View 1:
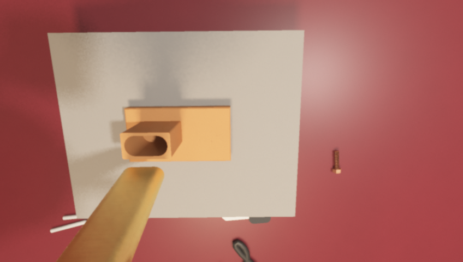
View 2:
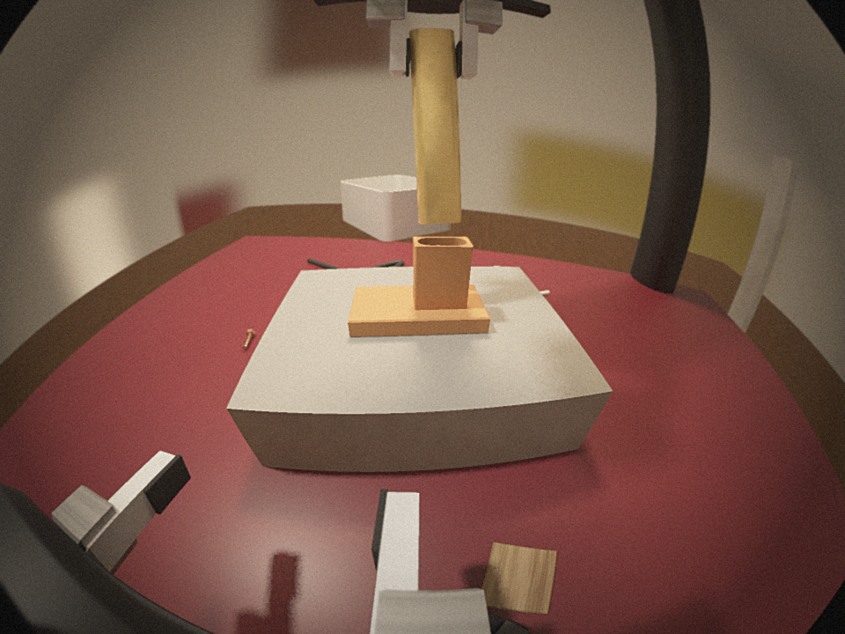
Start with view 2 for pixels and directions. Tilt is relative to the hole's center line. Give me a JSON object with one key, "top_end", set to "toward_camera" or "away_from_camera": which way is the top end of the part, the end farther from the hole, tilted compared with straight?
{"top_end": "away_from_camera"}

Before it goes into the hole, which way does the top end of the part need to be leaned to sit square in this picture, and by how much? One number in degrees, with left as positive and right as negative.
-4°

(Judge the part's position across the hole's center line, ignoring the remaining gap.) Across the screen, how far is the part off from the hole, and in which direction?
1.5 mm to the left

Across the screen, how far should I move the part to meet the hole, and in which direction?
1.5 mm to the right

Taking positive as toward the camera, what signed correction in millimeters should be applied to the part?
+14.2 mm

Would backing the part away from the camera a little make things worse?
Yes

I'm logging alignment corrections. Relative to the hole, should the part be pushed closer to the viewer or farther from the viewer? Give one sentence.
It should be pushed closer to the viewer.
